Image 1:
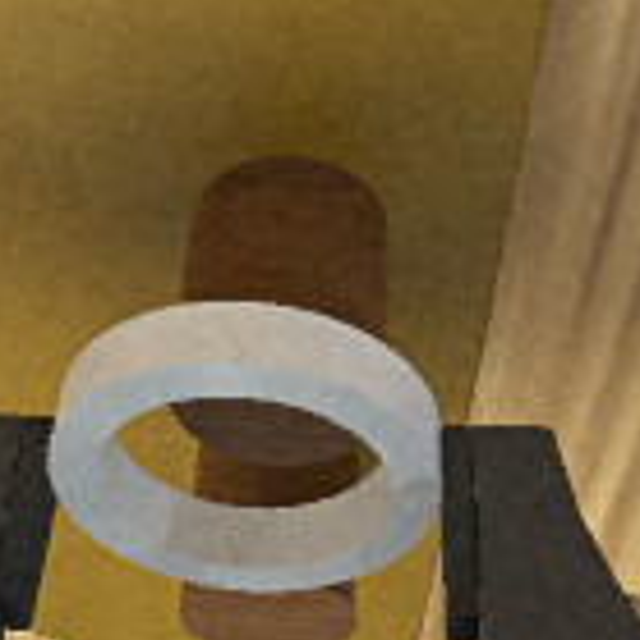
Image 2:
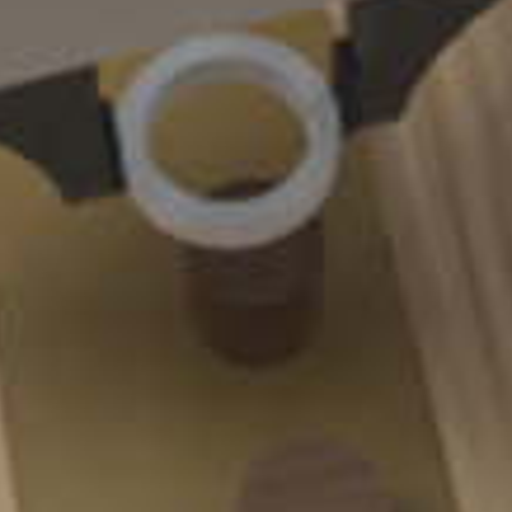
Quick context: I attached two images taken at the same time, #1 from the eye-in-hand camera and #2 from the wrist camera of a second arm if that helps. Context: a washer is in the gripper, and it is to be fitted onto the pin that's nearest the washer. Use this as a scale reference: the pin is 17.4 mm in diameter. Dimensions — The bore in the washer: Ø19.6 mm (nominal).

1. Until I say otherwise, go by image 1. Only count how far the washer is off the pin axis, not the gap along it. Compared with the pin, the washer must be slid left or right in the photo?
Right

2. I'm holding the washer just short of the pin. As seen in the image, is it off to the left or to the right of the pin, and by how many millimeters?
To the left, 1.8 mm

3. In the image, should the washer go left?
No

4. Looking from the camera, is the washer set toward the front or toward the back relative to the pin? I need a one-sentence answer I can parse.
It is set toward the front.

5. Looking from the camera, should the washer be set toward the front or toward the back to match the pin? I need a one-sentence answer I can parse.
It should be set toward the back.
